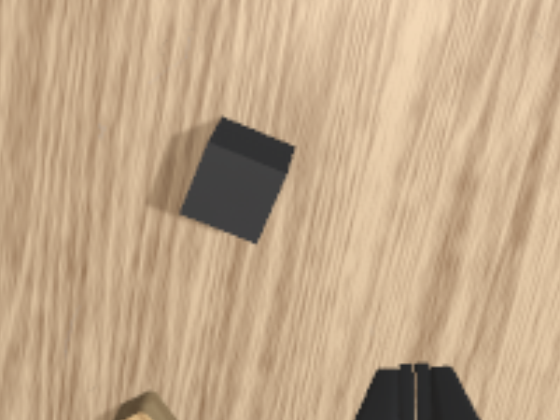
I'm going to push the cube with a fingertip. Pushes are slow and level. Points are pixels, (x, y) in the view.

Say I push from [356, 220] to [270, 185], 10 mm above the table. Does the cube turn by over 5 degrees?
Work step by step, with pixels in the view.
In the view, it goes mostly left.
The center of mass is at [239, 179]. Projected to the push's height, it's at [240, 174].
The push's line passes through the center of mass.
Pushing left, through the center of mass, slides it with almost no turn.
Answer: No
